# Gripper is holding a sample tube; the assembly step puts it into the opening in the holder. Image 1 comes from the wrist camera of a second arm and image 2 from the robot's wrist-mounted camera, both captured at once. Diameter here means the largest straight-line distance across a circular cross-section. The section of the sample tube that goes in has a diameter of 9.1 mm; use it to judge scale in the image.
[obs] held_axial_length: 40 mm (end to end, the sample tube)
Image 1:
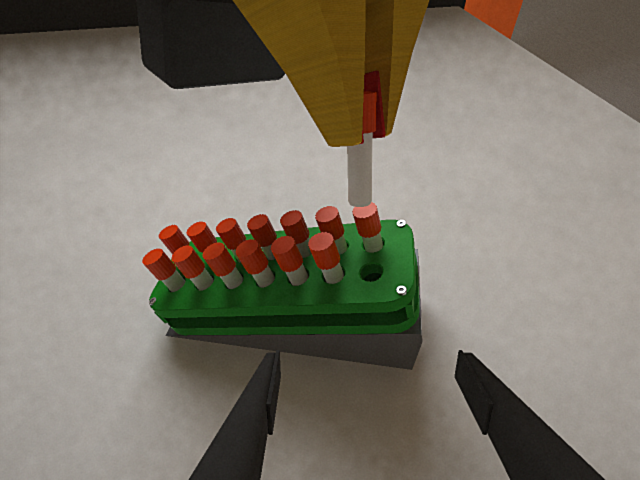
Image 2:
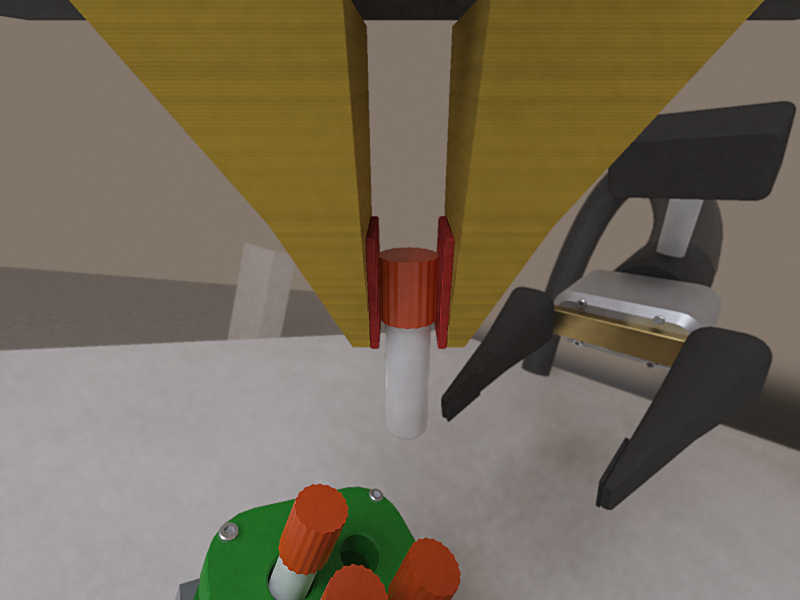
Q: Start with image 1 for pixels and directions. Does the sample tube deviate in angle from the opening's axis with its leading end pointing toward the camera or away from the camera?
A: toward
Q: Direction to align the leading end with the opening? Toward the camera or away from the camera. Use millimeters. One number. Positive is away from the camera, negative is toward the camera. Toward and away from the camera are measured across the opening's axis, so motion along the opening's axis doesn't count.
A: -0.9
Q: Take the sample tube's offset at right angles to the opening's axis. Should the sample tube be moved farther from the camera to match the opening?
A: No
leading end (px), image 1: (360,203)
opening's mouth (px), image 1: (371,271)
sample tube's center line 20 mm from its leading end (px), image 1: (359,151)
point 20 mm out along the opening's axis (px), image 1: (362,241)
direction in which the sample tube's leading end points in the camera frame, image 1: [0.05, 0.90, 0.44]
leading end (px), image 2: (407,426)
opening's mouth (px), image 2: (360,552)
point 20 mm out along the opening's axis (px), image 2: (388,496)
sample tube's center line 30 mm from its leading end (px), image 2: (408,302)
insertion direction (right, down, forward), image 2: [-0.36, 0.88, 0.31]
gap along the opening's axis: 39.2 mm
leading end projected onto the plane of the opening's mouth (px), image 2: (350,544)
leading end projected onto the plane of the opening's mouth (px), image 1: (377,268)
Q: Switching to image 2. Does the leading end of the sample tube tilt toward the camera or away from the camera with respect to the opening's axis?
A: away
